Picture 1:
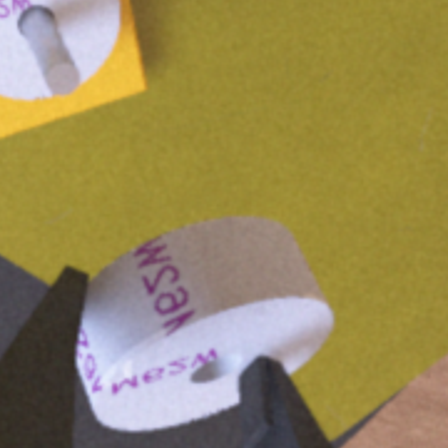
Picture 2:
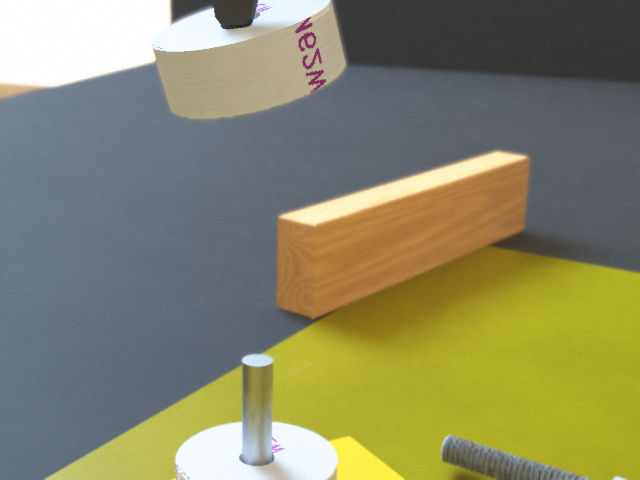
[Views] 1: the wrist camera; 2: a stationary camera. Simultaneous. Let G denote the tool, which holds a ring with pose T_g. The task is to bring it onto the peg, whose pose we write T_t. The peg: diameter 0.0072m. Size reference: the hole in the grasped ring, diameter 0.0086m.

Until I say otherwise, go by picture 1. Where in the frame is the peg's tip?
(63, 79)
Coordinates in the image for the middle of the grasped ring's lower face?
(182, 290)
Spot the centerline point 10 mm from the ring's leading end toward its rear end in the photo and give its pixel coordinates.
(205, 344)
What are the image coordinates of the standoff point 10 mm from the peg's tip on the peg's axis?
(76, 105)
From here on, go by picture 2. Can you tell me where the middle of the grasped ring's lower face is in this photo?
(257, 84)
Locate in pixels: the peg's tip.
(257, 360)
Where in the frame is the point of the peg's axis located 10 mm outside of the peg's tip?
(258, 319)
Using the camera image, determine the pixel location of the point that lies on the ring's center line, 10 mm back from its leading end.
(245, 39)
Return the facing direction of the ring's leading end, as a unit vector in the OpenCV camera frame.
[0.23, 0.88, 0.41]
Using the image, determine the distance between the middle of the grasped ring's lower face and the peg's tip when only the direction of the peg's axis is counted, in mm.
64.3 mm
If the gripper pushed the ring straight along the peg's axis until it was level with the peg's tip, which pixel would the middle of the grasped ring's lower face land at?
(255, 365)
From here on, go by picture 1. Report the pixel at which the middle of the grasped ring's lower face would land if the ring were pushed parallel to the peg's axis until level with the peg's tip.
(78, 83)
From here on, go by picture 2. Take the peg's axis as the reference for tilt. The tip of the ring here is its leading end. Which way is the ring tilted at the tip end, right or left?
Right
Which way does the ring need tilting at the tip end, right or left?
Left
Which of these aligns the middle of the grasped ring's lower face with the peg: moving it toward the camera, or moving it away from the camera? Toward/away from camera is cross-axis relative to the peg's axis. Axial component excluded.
away
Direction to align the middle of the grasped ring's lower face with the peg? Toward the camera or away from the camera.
away
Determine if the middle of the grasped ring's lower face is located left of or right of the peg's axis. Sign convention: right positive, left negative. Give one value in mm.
-0.4
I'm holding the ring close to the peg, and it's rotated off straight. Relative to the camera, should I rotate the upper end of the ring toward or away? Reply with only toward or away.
away
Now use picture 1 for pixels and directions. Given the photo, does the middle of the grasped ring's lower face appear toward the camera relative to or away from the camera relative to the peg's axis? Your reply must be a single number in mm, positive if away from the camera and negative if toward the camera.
+2.3
